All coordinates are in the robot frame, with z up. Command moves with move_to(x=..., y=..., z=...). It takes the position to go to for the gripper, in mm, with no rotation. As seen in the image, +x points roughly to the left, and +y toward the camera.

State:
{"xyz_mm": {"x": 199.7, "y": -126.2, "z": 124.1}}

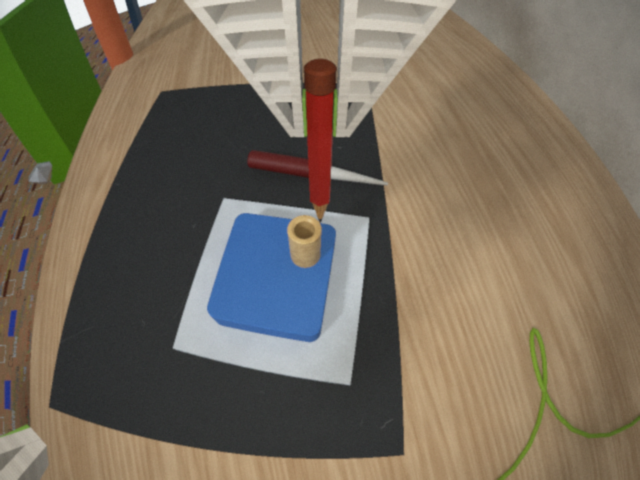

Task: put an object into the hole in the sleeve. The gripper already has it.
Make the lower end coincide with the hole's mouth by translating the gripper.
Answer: move_to(x=208.0, y=-124.0, z=118.6)
